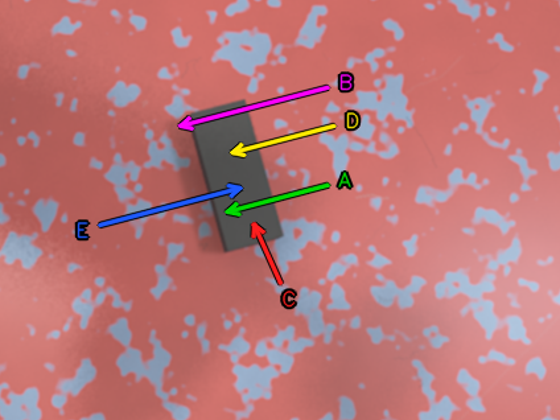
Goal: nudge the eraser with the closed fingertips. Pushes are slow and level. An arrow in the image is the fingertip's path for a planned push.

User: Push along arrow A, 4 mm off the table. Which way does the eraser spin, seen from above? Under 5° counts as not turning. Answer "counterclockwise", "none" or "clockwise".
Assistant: clockwise
